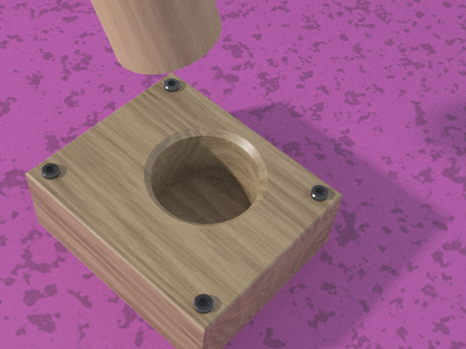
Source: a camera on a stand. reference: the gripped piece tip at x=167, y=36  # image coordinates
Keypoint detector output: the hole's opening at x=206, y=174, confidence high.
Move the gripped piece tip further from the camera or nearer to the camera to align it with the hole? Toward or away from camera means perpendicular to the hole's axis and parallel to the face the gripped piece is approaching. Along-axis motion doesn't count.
Nearer
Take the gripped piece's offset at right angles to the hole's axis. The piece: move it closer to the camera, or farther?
Closer
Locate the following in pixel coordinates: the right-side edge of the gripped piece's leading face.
x=221, y=26
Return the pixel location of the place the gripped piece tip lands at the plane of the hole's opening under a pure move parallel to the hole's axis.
x=168, y=140
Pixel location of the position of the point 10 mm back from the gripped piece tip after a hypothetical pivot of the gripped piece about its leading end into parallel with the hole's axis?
x=167, y=7
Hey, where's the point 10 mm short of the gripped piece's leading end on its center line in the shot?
x=156, y=6
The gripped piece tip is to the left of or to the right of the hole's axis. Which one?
Left
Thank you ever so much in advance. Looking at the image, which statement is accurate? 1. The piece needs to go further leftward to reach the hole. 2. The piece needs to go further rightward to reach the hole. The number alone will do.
2
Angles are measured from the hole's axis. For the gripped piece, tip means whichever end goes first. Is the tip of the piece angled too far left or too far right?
Too far right
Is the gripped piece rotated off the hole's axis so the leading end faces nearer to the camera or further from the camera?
Nearer
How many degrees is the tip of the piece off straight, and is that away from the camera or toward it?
4°, toward the camera
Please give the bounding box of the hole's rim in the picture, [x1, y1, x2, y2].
[150, 132, 261, 220]
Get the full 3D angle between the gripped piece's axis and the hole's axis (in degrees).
17
